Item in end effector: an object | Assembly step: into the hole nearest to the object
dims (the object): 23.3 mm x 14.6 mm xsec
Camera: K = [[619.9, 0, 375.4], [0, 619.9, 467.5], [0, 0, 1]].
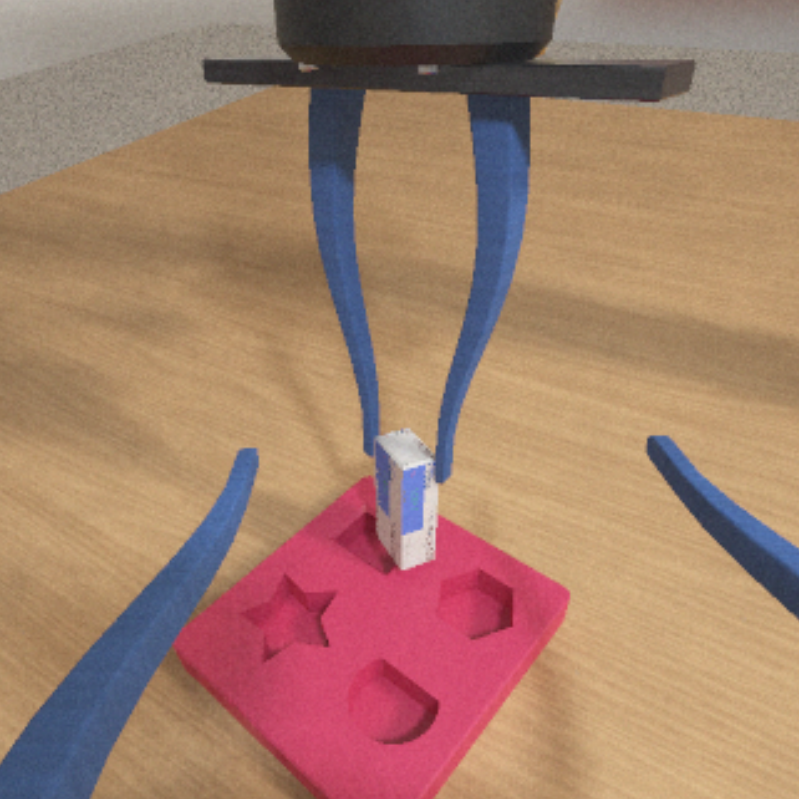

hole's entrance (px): [375, 538]
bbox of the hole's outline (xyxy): [333, 508, 417, 570]
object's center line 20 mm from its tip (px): [405, 510]
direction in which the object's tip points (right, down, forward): [0.01, 0.81, 0.58]
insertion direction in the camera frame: [0.06, 0.72, 0.69]
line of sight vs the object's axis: 47 degrees
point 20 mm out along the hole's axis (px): [372, 506]
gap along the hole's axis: 3.9 mm
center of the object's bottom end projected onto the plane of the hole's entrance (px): [404, 554]

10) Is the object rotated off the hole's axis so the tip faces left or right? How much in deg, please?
3 degrees left

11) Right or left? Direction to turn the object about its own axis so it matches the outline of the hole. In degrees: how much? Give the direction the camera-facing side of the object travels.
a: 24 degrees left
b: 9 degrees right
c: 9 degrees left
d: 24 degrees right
d

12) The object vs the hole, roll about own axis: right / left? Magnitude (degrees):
24 degrees left

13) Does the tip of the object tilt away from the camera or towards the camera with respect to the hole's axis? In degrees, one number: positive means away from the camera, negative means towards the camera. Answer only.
-9

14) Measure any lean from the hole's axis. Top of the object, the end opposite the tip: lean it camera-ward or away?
Camera-ward

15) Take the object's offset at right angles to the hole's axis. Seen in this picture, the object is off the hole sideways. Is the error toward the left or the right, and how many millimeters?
Toward the right, 11.9 mm

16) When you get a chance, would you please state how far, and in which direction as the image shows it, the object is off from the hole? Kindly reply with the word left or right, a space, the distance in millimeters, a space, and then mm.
right 11.9 mm

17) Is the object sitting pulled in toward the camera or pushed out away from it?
Pulled in toward the camera, 9.6 mm.

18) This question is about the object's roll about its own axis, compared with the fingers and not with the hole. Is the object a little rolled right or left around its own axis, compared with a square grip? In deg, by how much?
30 degrees left
